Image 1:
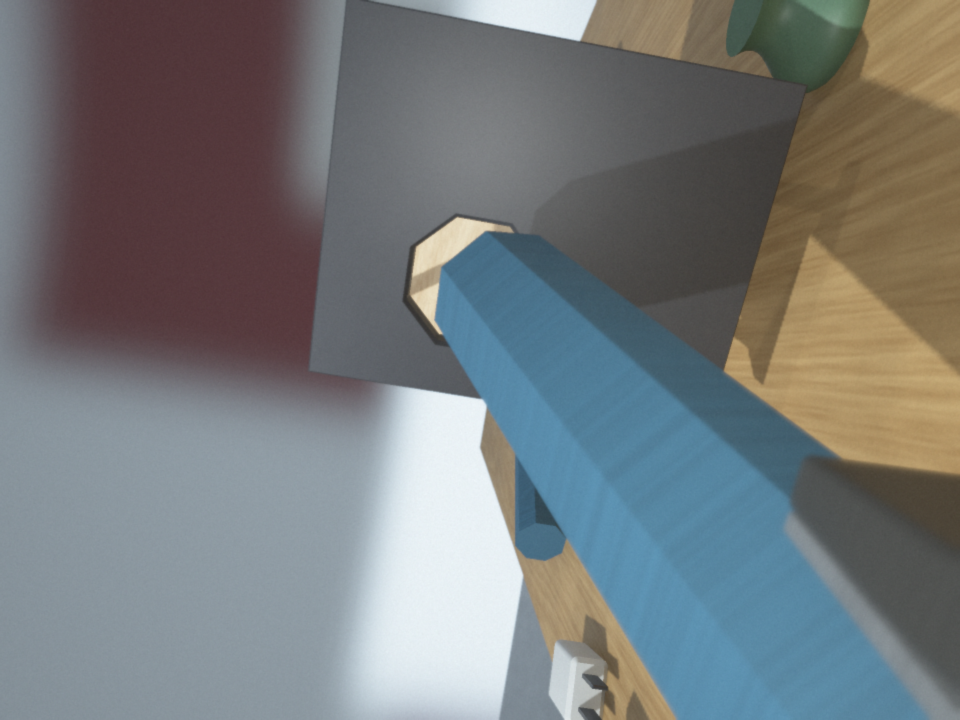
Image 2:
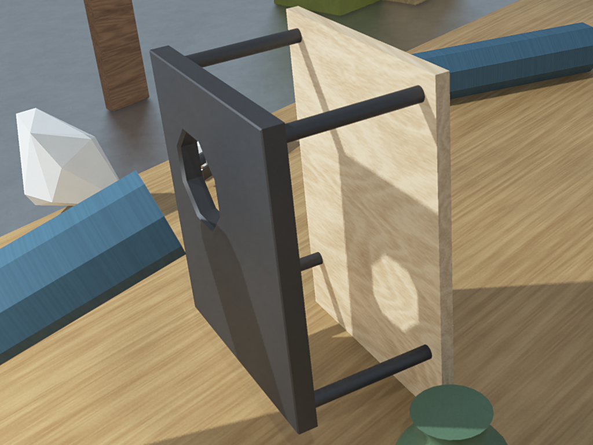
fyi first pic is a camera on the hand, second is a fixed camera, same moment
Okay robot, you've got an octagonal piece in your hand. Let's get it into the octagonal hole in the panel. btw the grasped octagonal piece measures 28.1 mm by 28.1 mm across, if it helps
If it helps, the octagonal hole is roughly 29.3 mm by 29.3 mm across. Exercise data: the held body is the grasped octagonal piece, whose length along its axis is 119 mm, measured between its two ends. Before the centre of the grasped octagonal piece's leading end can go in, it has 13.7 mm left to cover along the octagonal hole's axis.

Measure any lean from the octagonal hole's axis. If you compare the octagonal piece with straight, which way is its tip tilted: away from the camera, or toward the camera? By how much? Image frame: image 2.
Toward the camera, 13 degrees
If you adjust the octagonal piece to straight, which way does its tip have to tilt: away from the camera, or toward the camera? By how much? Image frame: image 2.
Away from the camera, 13 degrees
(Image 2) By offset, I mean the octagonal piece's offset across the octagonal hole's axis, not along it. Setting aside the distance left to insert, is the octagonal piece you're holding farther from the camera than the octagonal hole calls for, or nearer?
Farther
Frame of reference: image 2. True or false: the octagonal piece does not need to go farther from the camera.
True
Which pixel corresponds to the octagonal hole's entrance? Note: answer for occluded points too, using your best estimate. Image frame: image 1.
(472, 285)
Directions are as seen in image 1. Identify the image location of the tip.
(501, 297)
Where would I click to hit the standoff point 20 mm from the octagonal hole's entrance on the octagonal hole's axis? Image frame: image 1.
(471, 304)
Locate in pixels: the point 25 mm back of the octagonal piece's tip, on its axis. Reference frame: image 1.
(543, 343)
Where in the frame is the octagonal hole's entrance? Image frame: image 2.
(197, 180)
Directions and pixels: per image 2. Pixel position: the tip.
(161, 212)
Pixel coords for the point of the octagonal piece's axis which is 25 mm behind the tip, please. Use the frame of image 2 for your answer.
(90, 254)
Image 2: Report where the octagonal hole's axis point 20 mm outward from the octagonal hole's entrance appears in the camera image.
(137, 199)
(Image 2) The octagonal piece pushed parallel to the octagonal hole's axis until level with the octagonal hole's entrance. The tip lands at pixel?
(202, 199)
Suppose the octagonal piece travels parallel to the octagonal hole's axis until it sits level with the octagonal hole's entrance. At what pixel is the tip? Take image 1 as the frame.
(500, 284)
